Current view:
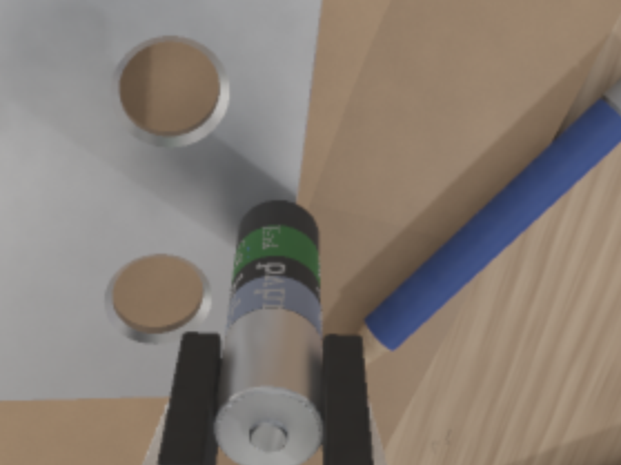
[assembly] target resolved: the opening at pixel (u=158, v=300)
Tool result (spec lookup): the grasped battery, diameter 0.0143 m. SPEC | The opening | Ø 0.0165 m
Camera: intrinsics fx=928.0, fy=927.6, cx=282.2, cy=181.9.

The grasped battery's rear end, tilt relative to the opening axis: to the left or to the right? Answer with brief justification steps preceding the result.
Tip at (278, 234)
50 mm back along its center line: (268, 432)
If it were straight, that would be at (343, 423)
The difference has a component of 75.1 px to the left
At about 7.79 px/mm, that's 75.1 / 7.79 = 9.6 mm
Its rear end leans asin(9.6 / 50) = 11° that way, so its tip points to the right
=> Left
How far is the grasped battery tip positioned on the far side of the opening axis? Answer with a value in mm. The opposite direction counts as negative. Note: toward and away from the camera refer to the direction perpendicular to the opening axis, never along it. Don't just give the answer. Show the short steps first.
Tip at (278, 234), opening at (158, 300)
Gap along the axis ≈ 1.4 mm
Pushed straight in, it lands at (277, 230)
Its miss has a component of 42.3 px nearer to the camera
Scale that way ≈ 4.78 px/mm
Offset = 42.3 / 4.78 = 8.8 mm
=> -8.8
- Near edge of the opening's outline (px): (148, 261)
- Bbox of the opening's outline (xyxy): [112, 260, 204, 337]
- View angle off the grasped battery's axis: 30°
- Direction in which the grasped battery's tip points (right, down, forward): [0.02, -0.46, 0.89]
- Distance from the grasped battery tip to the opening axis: 24.8 mm
